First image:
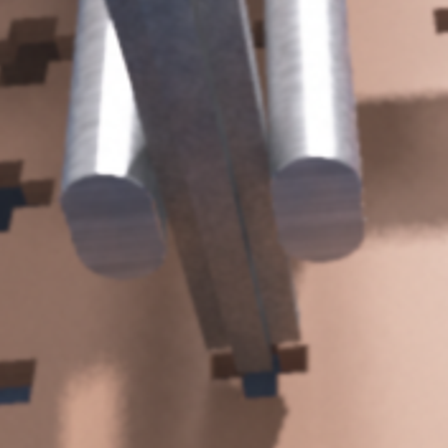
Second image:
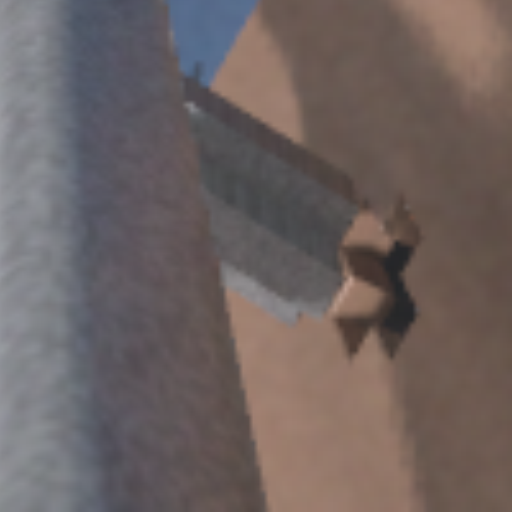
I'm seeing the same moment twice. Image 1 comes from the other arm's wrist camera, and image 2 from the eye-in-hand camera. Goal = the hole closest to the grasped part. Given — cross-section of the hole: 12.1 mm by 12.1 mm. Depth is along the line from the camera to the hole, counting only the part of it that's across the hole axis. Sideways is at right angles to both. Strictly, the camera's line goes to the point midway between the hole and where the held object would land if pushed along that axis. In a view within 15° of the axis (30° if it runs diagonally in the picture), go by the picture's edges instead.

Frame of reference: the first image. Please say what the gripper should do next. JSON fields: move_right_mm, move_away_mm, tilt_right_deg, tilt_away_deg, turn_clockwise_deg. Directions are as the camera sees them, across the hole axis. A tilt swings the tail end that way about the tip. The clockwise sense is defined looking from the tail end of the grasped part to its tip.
{"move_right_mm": 0.0, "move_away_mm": 0.1, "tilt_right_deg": 2, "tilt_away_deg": 13, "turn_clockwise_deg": 0}
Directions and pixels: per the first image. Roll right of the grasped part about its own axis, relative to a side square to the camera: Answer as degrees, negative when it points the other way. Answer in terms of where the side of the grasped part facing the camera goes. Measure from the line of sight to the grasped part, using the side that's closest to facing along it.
-9
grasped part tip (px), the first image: (253, 333)
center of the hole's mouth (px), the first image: (259, 361)
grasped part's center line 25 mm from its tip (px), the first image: (225, 210)
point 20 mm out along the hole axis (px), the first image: (237, 241)
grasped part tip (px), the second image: (324, 252)
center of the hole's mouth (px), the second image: (375, 275)
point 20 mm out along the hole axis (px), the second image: (181, 187)
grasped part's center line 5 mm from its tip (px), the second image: (274, 220)
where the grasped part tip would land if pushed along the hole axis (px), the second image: (374, 275)
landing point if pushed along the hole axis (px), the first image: (259, 362)
